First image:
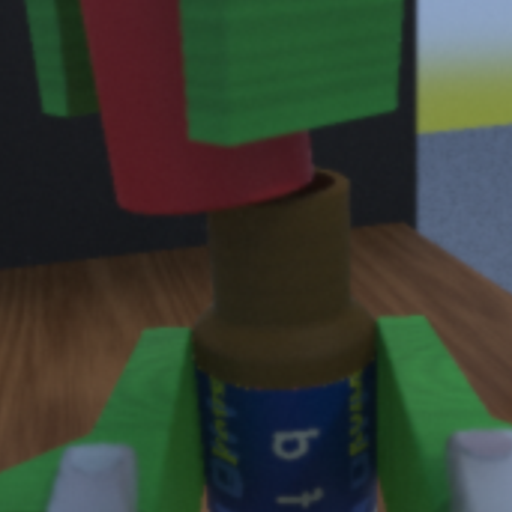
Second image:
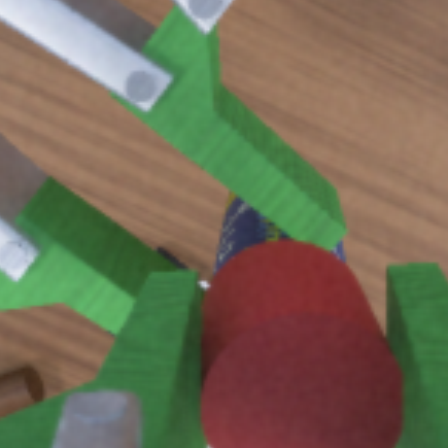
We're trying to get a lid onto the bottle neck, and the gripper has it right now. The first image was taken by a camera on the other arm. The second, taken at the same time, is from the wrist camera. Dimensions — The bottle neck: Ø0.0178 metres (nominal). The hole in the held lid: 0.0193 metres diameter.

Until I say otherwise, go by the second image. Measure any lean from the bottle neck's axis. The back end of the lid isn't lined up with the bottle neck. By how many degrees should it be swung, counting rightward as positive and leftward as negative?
-5°

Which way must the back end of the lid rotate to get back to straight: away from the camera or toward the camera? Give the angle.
Away from the camera, 2°

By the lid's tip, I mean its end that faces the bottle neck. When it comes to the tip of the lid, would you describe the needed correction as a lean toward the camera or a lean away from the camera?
Toward

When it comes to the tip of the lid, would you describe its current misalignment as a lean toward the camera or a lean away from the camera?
Away

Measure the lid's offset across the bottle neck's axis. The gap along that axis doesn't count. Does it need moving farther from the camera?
Yes.

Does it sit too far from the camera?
No.
